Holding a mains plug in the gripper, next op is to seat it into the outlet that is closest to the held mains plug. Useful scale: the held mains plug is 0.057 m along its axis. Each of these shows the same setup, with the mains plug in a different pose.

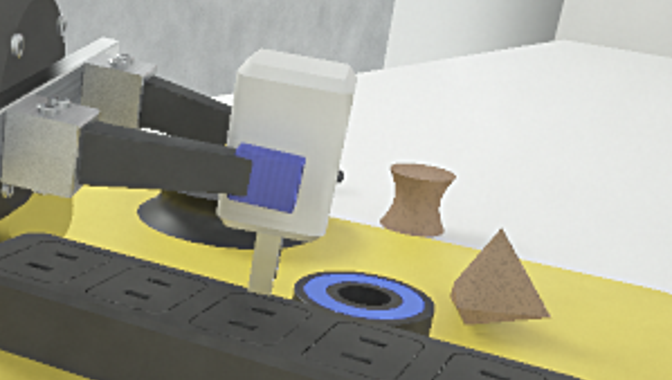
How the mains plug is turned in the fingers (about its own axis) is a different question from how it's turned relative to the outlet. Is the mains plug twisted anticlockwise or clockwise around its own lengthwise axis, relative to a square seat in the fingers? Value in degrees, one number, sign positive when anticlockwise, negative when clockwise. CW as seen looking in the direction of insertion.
0
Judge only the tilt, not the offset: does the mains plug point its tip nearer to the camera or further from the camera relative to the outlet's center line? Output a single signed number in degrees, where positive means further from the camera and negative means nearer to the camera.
2
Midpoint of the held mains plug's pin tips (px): (262,284)
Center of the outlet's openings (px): (252,317)
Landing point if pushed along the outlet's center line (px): (258,316)

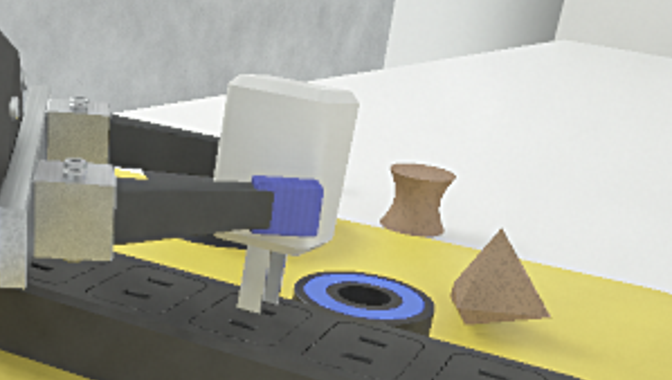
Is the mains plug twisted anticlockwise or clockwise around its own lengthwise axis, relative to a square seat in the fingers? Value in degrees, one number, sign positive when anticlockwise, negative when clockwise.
-32
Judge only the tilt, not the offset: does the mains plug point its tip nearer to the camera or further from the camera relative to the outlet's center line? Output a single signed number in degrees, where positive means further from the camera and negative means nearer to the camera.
-6
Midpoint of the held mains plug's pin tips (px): (257,306)
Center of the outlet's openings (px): (252,317)
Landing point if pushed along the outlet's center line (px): (255,321)

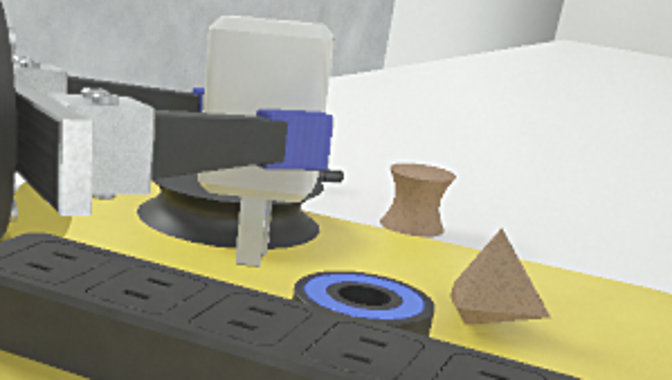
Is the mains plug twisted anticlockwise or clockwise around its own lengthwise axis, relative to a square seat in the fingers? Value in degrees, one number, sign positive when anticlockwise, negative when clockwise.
-32
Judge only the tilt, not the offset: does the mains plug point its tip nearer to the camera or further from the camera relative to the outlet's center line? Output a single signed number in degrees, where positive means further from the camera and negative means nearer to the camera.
-5
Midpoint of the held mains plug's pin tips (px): (251,259)
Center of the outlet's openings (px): (252,317)
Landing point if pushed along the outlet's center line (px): (243,324)

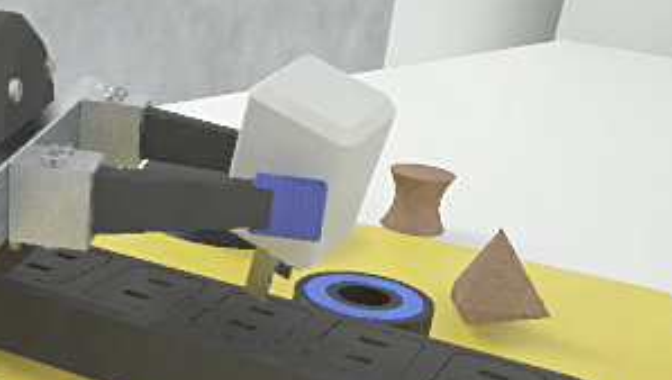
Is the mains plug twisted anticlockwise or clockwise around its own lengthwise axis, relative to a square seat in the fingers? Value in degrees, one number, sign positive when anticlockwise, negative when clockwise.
-25
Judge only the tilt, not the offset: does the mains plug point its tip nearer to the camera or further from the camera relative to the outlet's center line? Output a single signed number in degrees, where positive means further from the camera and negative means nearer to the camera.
19
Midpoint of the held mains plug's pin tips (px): (267,285)
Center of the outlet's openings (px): (252,317)
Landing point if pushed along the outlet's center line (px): (262,320)

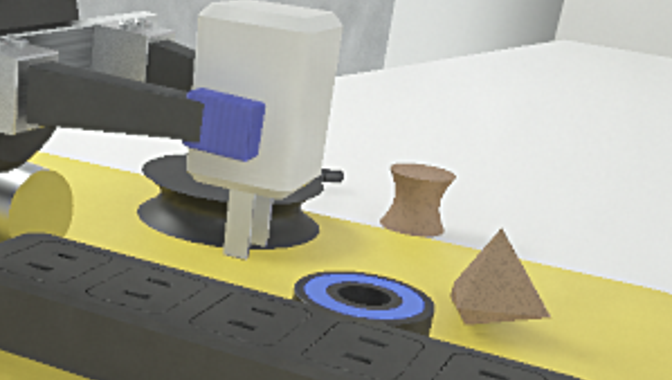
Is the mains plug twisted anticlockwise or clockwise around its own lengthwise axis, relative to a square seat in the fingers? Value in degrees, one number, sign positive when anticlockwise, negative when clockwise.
0
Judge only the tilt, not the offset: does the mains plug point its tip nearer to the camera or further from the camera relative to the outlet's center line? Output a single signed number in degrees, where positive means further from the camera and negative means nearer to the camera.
0
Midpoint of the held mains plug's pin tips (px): (245,250)
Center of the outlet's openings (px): (252,317)
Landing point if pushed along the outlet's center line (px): (236,327)

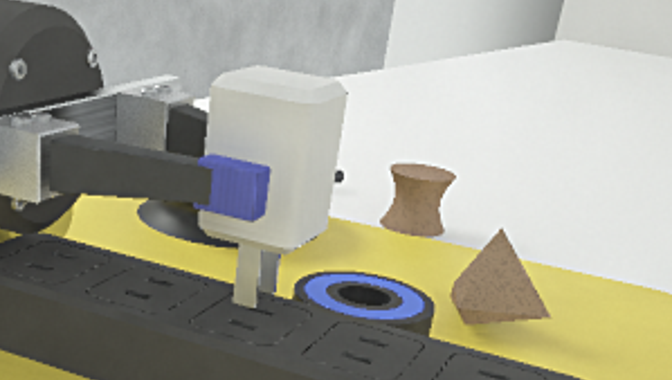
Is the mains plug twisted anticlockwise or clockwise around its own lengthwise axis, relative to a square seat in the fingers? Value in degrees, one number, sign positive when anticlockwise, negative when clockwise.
0
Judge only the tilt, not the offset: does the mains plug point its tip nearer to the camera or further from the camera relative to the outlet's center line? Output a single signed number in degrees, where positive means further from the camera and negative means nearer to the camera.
0
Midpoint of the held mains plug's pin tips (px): (254,299)
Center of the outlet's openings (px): (252,317)
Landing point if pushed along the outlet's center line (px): (252,317)

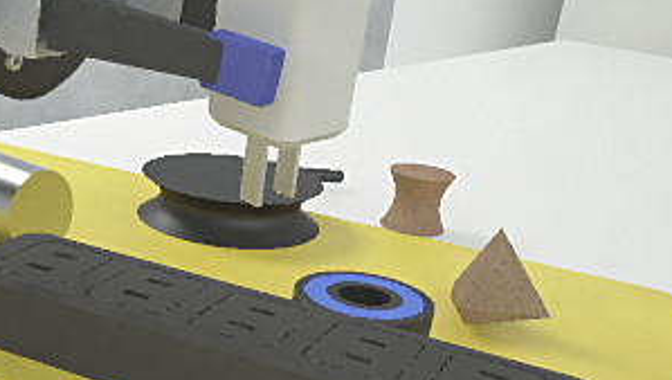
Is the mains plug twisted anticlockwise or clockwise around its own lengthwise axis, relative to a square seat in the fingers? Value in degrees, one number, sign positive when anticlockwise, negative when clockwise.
-18
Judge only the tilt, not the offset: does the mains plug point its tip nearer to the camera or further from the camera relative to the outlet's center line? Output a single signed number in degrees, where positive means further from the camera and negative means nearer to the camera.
5
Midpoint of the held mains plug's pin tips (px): (267,198)
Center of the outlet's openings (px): (252,317)
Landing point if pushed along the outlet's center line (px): (252,314)

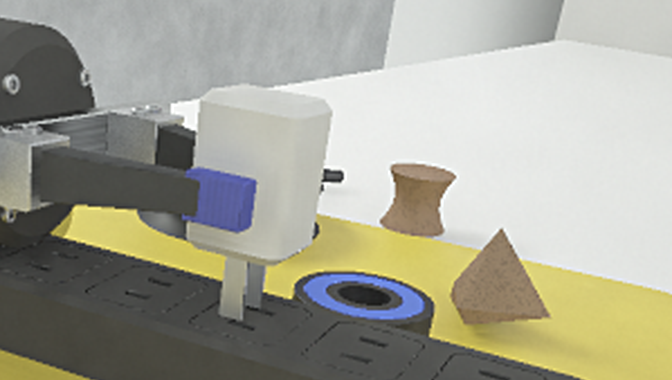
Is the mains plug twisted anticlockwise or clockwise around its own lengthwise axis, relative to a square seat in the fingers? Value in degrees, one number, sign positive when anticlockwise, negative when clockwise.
1
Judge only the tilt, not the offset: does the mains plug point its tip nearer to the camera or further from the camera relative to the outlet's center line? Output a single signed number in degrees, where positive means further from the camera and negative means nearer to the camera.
-3
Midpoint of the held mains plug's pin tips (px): (240,312)
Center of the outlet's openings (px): (252,317)
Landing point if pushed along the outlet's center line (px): (239,314)
